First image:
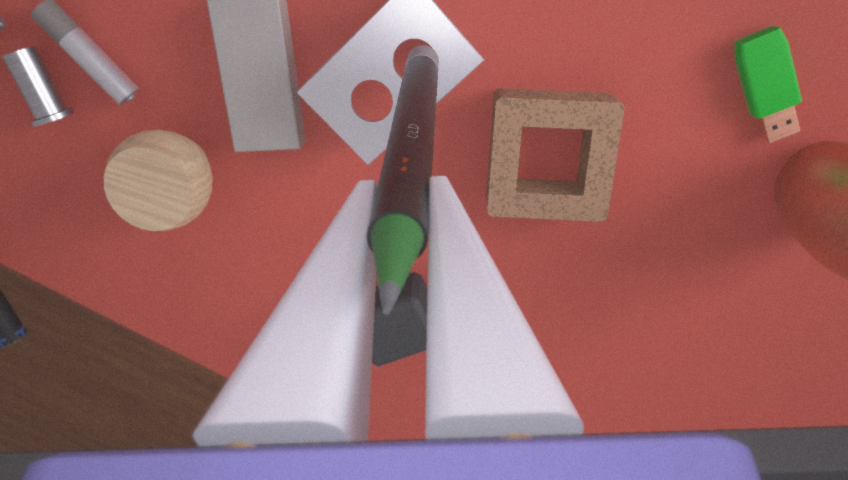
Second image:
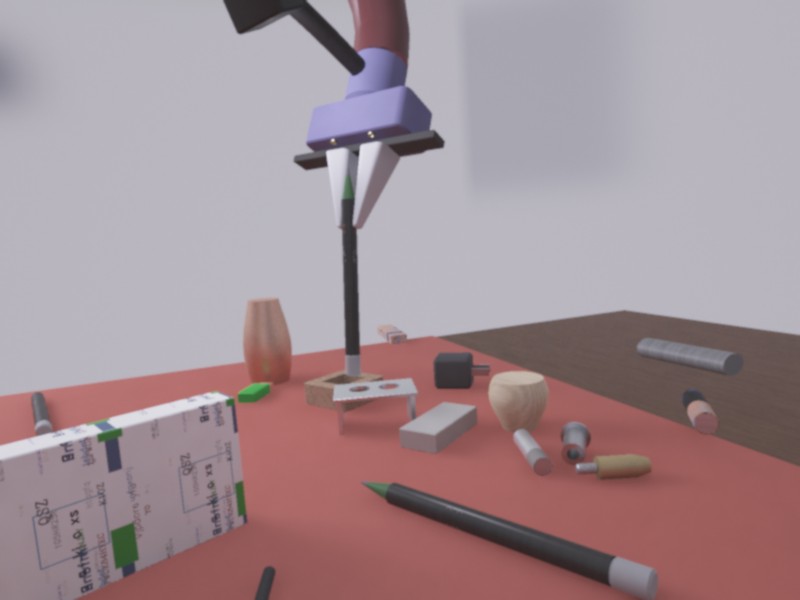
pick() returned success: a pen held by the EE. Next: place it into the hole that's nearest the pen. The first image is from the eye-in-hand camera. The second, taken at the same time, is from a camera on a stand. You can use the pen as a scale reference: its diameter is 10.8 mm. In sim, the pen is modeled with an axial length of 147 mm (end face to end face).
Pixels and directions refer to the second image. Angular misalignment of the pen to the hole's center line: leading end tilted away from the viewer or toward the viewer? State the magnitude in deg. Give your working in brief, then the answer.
If it were straight, the pen would be seen about 76° from end-on
It's seen about 80° from end-on
Its tail end leans 80 - 76 = 4° away from the viewer, so its leading end points toward the viewer
=> toward, 4°
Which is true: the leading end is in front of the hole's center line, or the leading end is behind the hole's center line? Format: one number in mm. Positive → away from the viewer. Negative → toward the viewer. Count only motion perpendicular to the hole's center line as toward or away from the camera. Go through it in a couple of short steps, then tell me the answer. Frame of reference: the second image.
Leading end at [353, 375], hole at [359, 388]
Gap along the axis ≈ 10.3 mm
Pushed straight in, it lands at [354, 388]
Its miss has a component of 0.4 px away from the viewer
Scale that way ≈ 0.38 px/mm
Offset = 0.4 / 0.38 = 1.1 mm
=> +1.1
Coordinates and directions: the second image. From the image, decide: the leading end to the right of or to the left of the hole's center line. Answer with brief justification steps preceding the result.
Leading end at [353, 375], hole at [359, 388]
Gap along the axis ≈ 10.3 mm
Pushed straight in, it lands at [354, 388]
Its miss has a component of 5.2 px to the left
Scale that way ≈ 1.4 px/mm
Offset = 5.2 / 1.4 = 3.7 mm
=> left
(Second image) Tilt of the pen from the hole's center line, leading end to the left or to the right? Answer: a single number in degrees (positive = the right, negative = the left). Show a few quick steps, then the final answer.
Leading end at [353, 375]
50 mm back along its center line: [351, 305]
If it were straight, that would be at [347, 306]
The difference has a component of 3.5 px to the right
At about 1.41 px/mm, that's 3.5 / 1.41 = 2.5 mm
Its tail end leans asin(2.5 / 50) = 3° that way, so its leading end points to the left
=> -3
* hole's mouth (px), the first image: [414, 60]
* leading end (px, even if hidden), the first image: [422, 60]
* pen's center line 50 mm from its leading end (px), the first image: [416, 106]
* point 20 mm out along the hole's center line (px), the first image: [410, 71]
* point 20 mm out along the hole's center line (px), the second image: [357, 361]
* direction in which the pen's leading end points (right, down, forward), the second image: [0.02, 1.00, 0.05]
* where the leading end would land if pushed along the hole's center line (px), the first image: [424, 56]
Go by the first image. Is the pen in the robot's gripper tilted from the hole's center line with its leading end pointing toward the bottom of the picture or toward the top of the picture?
up
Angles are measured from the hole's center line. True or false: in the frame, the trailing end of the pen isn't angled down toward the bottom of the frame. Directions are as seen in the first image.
False
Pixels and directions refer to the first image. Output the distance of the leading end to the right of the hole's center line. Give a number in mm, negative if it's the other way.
+3.5
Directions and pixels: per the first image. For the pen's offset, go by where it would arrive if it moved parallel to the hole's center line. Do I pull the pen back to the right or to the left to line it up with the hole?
left
